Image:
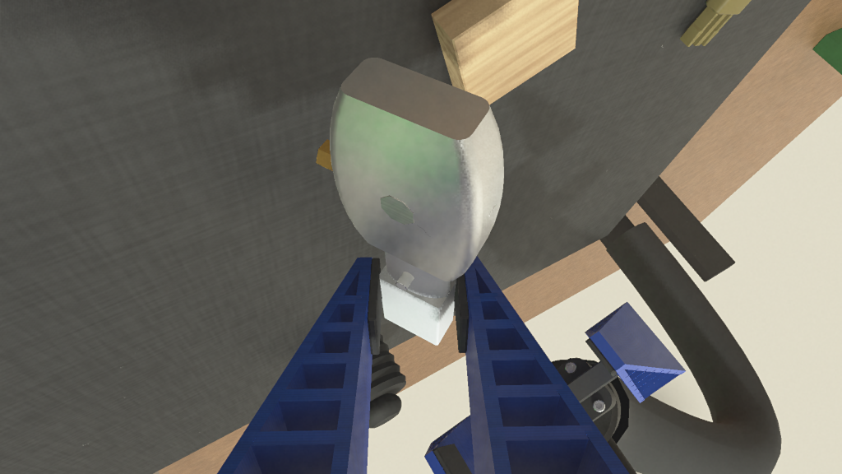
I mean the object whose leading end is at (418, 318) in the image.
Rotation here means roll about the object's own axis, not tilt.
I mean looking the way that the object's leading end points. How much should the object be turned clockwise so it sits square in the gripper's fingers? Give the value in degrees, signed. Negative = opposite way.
-31
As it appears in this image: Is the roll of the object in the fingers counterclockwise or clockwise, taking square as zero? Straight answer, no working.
clockwise
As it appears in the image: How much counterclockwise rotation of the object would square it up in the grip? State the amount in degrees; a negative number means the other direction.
31
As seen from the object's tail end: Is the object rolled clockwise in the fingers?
yes
